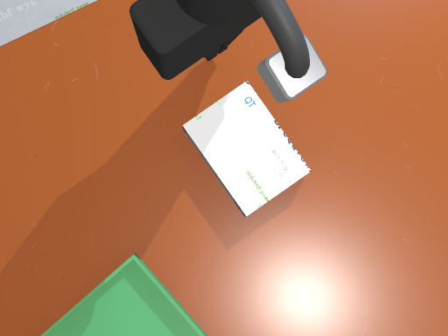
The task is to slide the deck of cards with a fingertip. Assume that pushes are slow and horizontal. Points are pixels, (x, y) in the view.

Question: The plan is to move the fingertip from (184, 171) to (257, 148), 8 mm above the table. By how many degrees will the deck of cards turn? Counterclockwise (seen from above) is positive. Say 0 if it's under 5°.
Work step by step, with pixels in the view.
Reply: In the view, it goes mostly right.
The center of mass is at (245, 149).
The push's line passes through the center of mass.
Pushing right, through the center of mass, slides it with almost no turn.
Answer: 0
